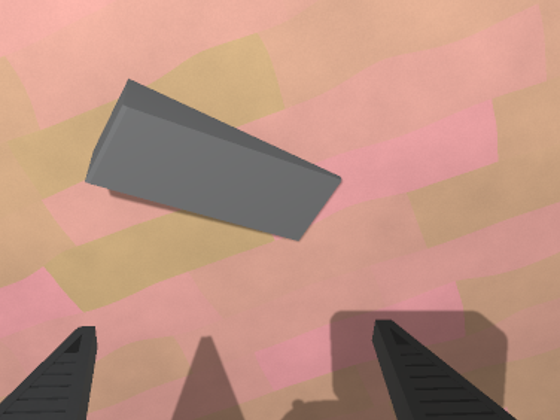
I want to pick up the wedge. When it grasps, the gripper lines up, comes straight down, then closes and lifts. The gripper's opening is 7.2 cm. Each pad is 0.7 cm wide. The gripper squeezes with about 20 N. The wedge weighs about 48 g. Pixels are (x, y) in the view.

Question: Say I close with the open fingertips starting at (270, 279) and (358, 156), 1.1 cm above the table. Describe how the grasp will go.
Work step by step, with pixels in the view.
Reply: Way in: clear.
Between the pads: nothing. They close 0.6 cm short of it.
Answer: The fingers miss it, and close on air.
